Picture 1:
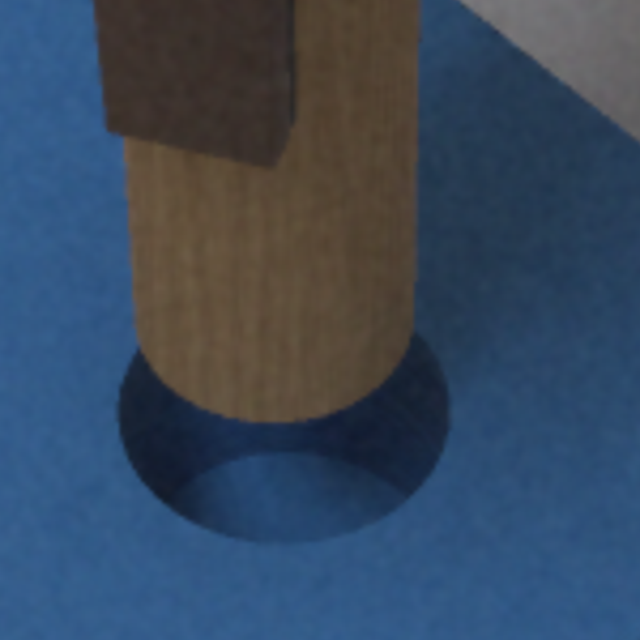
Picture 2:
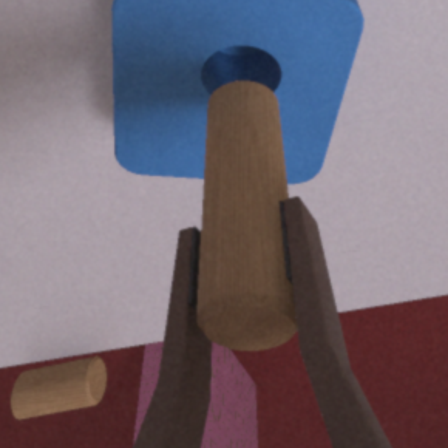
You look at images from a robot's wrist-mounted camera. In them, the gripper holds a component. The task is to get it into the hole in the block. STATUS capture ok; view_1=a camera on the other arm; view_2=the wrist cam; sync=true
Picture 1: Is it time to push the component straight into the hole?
Yes. It's lined up and straight, so push it straight in.
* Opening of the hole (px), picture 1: [284, 407]
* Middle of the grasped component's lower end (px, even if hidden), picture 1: [274, 325]
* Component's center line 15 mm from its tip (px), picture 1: [271, 199]
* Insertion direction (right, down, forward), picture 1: [0.02, 0.72, 0.69]
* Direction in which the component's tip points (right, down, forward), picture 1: [0.02, 0.73, 0.69]
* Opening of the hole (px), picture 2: [241, 76]
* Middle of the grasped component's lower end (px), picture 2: [242, 102]
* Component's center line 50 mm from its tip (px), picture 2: [248, 286]
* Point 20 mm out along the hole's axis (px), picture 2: [242, 127]
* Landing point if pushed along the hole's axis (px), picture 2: [242, 77]
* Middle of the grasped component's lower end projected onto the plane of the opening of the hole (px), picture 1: [276, 405]

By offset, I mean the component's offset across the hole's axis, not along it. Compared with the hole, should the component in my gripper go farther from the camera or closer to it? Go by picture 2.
It should go closer to the camera.

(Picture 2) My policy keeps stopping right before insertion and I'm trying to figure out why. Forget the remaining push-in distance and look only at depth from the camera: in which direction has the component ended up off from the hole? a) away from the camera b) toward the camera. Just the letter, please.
a
